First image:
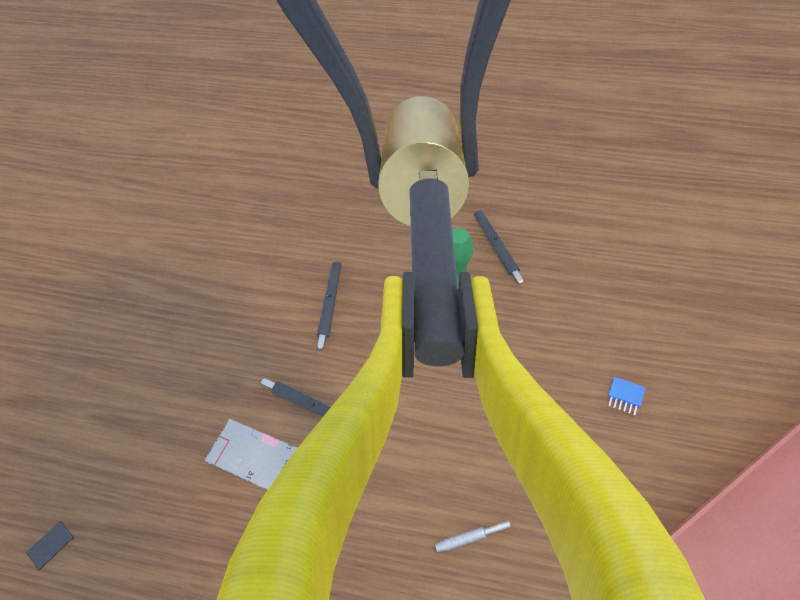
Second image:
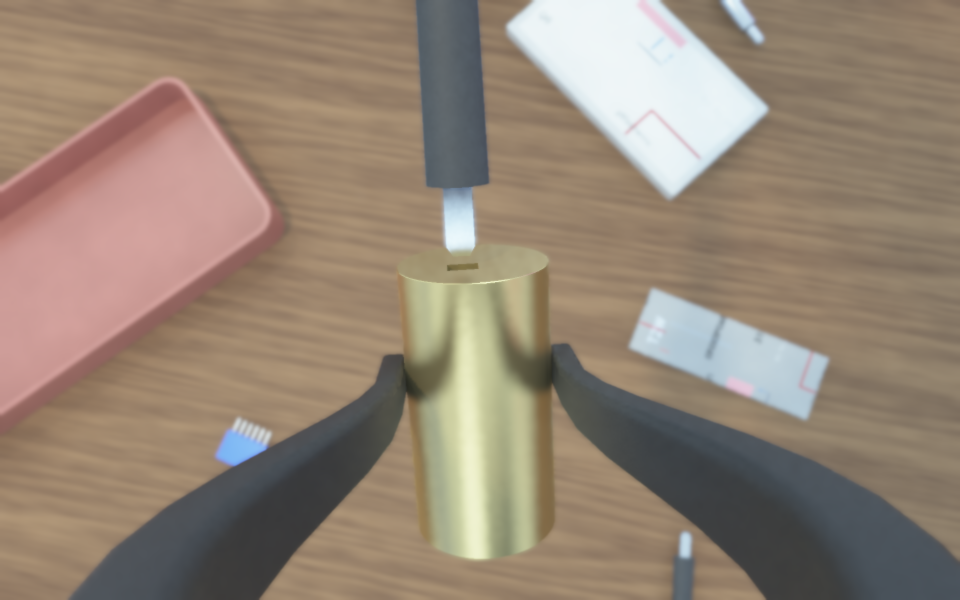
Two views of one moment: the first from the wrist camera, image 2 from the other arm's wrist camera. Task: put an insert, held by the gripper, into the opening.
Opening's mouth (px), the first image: [428, 177]
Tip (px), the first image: [427, 174]
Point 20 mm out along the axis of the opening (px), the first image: [430, 205]
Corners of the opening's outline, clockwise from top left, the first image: [418, 171], [436, 169], [438, 182], [420, 184]
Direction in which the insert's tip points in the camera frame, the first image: [0.02, -0.55, 0.84]
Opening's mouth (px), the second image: [462, 266]
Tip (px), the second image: [461, 254]
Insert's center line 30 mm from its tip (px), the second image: [450, 66]
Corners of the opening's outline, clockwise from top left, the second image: [447, 264], [477, 263], [478, 268], [447, 270]
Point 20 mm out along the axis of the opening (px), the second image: [455, 147]
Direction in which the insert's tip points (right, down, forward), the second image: [0.05, 0.96, 0.29]
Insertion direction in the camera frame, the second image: [0.05, 0.96, 0.29]
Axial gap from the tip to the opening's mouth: 2.6 mm
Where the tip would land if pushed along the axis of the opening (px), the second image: [462, 269]
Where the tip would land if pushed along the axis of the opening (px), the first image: [427, 171]
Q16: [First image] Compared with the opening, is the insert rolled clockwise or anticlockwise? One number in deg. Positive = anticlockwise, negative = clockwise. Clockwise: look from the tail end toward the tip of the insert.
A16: -5
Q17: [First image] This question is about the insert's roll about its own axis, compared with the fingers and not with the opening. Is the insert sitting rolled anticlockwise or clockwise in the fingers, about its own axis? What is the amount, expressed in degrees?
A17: Anticlockwise, 3°
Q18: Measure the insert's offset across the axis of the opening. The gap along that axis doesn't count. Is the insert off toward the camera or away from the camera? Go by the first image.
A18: toward the camera
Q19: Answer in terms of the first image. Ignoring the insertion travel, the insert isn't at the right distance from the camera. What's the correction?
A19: Move it farther from the camera.
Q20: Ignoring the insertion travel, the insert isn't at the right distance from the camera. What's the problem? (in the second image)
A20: It's too close to the camera.
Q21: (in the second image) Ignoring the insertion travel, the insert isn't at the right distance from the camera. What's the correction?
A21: Move it farther from the camera.
